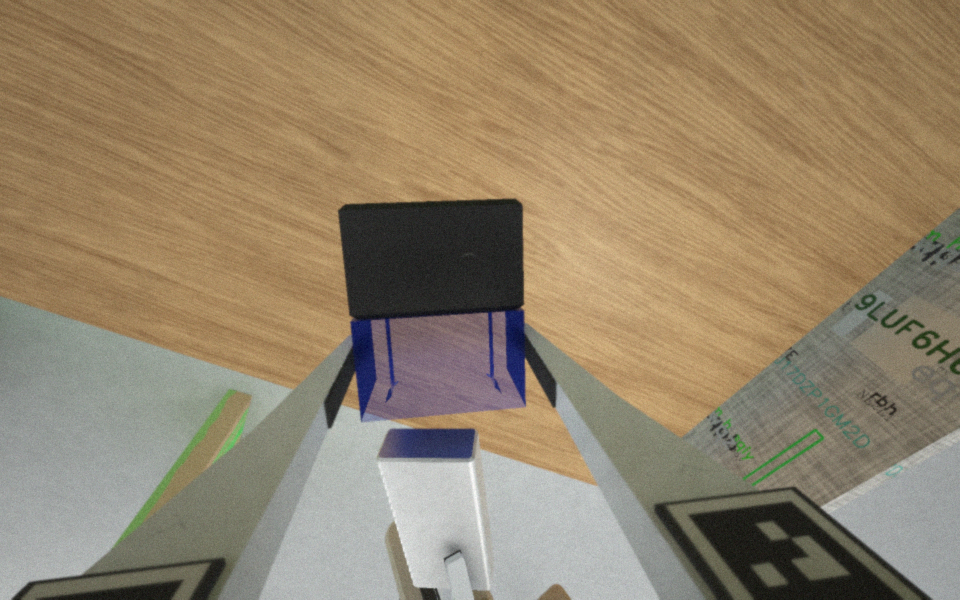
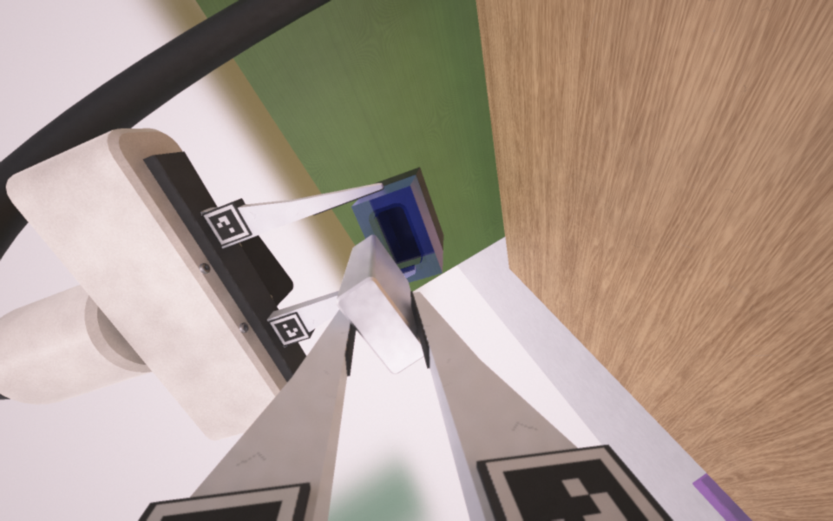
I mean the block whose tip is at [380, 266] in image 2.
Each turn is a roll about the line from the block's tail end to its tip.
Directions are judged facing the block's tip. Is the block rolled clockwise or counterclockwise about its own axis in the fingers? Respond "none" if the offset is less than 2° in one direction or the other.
Clockwise
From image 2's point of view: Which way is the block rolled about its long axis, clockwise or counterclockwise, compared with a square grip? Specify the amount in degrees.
Counterclockwise, 31°
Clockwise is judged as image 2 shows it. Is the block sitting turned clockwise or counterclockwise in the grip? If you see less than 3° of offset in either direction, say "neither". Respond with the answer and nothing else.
Counterclockwise
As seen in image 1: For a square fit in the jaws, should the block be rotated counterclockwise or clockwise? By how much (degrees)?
Counterclockwise, 31°
